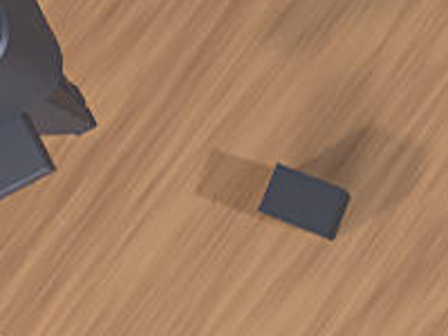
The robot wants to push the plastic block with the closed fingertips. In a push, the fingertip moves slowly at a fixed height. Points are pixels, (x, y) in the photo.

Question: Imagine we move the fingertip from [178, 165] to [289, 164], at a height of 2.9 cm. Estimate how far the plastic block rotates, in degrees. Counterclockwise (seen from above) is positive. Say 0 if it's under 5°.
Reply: -33

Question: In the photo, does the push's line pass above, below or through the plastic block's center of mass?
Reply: Above it
